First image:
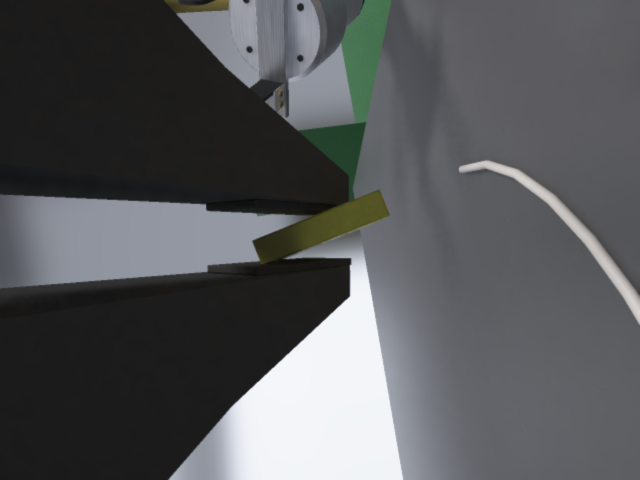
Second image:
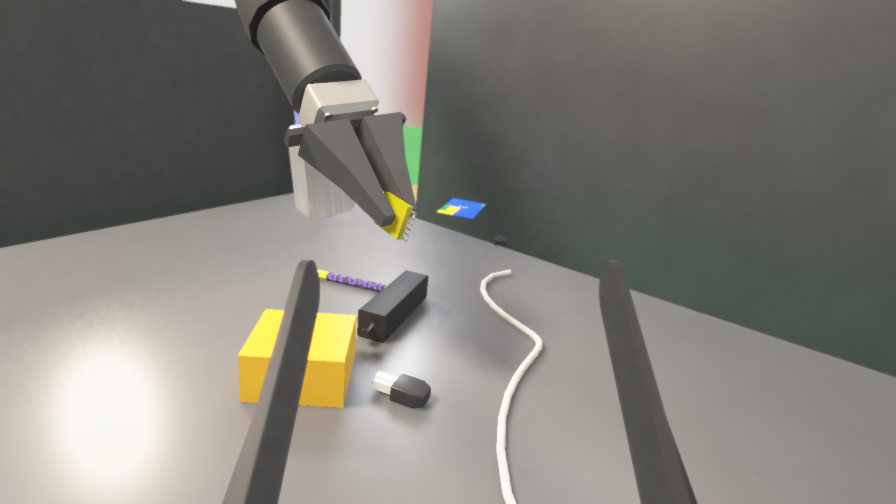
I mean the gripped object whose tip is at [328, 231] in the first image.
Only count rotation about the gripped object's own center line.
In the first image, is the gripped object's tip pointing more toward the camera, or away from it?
Away
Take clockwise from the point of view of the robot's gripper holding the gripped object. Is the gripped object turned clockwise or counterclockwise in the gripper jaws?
Counterclockwise
